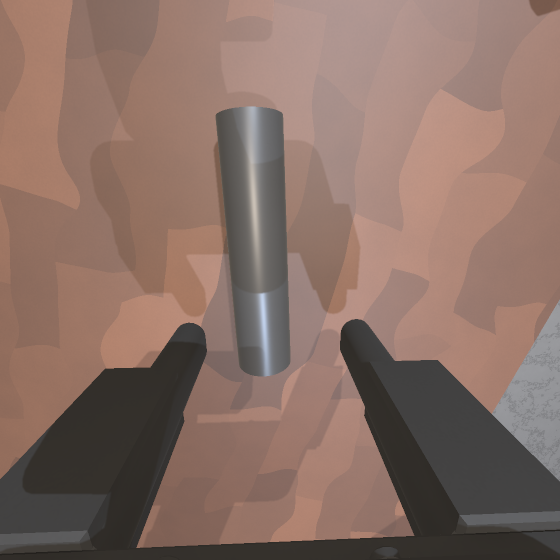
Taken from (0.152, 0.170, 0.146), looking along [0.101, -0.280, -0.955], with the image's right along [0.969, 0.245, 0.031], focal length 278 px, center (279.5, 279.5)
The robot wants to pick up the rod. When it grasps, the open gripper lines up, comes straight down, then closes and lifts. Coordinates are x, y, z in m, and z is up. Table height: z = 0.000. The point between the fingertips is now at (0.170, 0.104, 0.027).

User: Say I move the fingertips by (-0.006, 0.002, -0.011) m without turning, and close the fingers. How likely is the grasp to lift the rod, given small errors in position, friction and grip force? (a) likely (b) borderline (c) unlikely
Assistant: b
